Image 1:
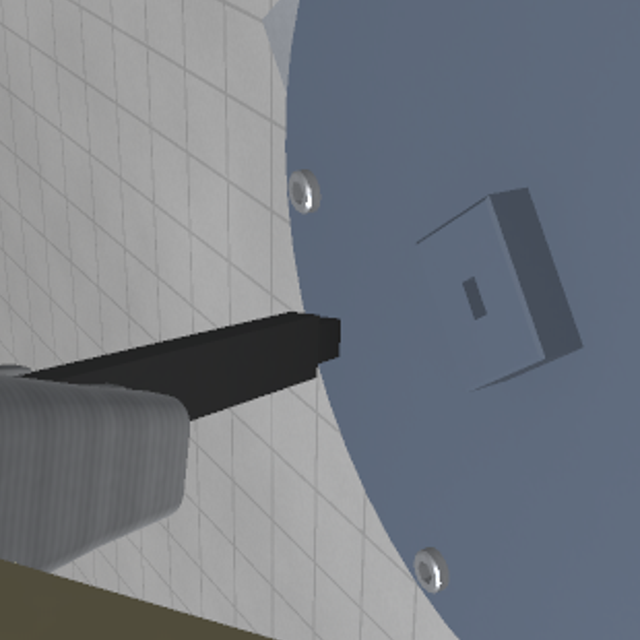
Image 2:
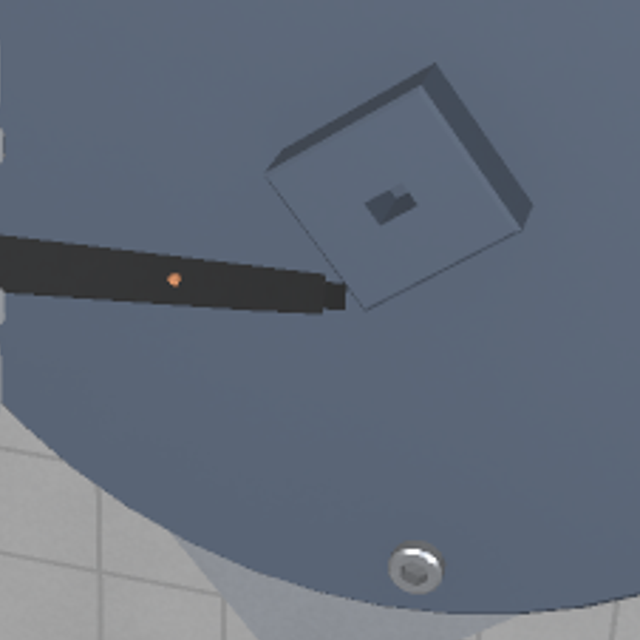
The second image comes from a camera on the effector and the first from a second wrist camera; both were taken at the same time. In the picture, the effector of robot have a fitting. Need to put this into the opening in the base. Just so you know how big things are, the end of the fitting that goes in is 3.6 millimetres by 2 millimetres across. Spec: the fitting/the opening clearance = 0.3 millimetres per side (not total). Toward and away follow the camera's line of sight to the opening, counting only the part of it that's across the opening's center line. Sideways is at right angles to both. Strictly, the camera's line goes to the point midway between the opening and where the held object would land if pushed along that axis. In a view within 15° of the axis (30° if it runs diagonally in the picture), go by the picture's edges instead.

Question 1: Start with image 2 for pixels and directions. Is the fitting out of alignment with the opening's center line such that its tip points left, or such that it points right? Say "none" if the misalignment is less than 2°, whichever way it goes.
right
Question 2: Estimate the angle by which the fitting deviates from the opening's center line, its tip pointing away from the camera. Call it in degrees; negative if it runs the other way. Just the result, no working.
22
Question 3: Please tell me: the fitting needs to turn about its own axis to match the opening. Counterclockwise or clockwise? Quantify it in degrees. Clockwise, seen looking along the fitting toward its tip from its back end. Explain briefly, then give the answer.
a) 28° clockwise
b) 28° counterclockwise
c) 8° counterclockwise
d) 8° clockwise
Across its tip, its midline runs from (324, 309) to (326, 283)
Matched to the opening, that would run from (329, 308) to (321, 284)
So it's rolled about 28° clockwise
=> b
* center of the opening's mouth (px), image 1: (474, 298)
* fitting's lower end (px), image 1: (331, 336)
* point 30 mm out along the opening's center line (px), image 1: (197, 368)
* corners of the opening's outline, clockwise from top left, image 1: (462, 282), (473, 276), (487, 314), (475, 320)
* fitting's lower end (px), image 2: (325, 296)
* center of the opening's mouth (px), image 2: (390, 204)
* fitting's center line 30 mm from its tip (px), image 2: (66, 271)
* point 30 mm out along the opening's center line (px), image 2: (272, 403)
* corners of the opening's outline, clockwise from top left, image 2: (363, 203), (401, 182), (418, 205), (380, 225)
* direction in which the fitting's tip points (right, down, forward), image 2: [0.32, 0.18, 0.93]
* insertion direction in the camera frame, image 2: [0.13, -0.38, 0.92]
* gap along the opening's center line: 17.2 mm
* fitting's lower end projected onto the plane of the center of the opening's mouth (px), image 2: (387, 194)
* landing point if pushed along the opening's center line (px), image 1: (480, 298)
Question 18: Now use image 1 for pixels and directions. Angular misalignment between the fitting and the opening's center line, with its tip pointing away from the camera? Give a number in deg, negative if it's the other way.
34
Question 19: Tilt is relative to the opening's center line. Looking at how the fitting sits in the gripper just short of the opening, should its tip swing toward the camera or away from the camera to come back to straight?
Its tip should swing 34° toward the camera.
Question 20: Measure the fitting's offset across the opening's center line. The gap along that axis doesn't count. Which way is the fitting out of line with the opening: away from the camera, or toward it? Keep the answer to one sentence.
It is out of line toward the camera.
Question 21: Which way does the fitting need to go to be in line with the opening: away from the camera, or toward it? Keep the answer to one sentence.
It needs to go away from the camera.
